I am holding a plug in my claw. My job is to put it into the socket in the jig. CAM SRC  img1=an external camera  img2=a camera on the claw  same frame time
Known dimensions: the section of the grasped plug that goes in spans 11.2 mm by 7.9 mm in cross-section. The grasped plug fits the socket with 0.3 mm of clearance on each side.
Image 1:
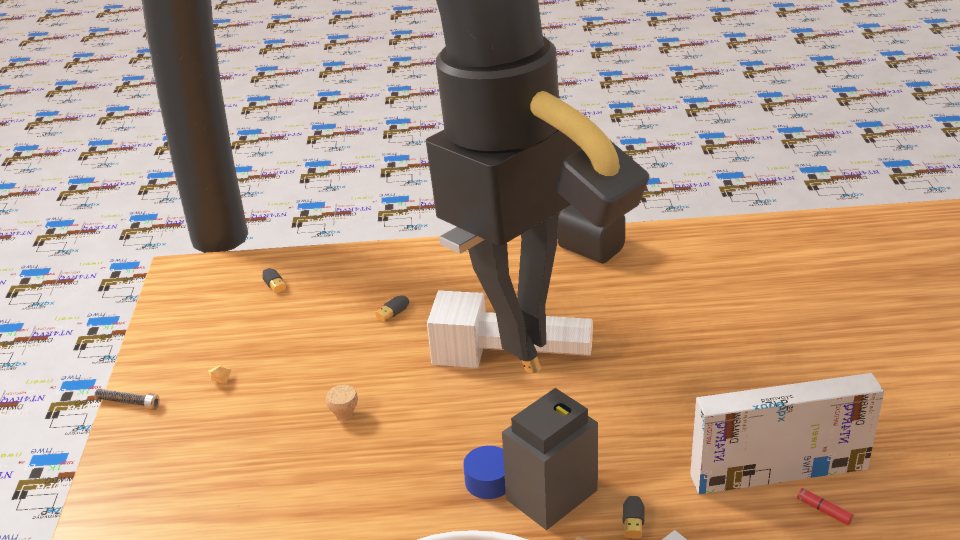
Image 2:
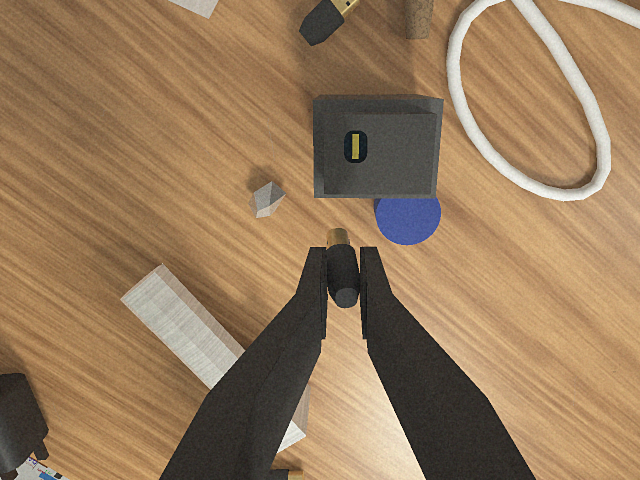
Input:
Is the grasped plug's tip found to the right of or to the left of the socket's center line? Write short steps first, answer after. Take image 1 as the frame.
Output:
Tip at (533, 369), socket at (562, 409)
Gap along the axis ≈ 10.2 mm
Pushed straight in, it lands at (533, 381)
Its miss has a component of 27.7 px left
Scale that way ≈ 1.54 px/mm
Offset = 27.7 / 1.54 = 18.0 mm
=> Left
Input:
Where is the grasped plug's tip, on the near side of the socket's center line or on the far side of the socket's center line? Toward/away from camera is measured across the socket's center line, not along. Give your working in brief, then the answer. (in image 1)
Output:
Tip at (533, 369), socket at (562, 409)
Gap along the axis ≈ 10.2 mm
Pushed straight in, it lands at (533, 381)
Its miss has a component of 28.8 px to the far side
Scale that way ≈ 1.04 px/mm
Offset = 28.8 / 1.04 = 27.7 mm
=> Far side
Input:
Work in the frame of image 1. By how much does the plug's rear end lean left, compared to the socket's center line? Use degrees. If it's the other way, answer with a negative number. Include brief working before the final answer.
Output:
Tip at (533, 369)
10 mm back along its center line: (528, 356)
If it were straight, that would be at (533, 357)
The difference has a component of 4.7 px left
At about 1.54 px/mm, that's 4.7 / 1.54 = 3.1 mm
Its rear end leans asin(3.1 / 10) = 18° that way, so its tip points right
=> 18
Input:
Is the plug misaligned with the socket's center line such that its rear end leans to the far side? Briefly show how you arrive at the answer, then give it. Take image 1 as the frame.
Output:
Tip at (533, 369)
10 mm back along its center line: (528, 356)
If it were straight, that would be at (533, 357)
The difference has a component of 1.5 px to the far side
At about 0.99 px/mm, that's 1.5 / 0.99 = 1.5 mm
Its rear end leans asin(1.5 / 10) = 9° that way, so its tip points to the near side
=> Yes
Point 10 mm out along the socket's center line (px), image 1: (562, 397)
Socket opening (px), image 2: (355, 146)
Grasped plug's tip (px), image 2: (336, 239)
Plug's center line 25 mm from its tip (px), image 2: (344, 287)
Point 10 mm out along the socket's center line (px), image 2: (356, 151)
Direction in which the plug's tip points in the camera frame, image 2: [-0.07, -0.62, 0.78]
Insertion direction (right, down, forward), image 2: [0.04, -0.34, 0.94]
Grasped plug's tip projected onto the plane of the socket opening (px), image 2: (337, 231)
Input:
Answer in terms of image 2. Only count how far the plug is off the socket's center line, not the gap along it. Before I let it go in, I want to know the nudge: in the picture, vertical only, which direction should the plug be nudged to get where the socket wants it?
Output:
Up
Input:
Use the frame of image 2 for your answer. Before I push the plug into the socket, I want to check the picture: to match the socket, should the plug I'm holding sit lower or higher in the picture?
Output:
higher
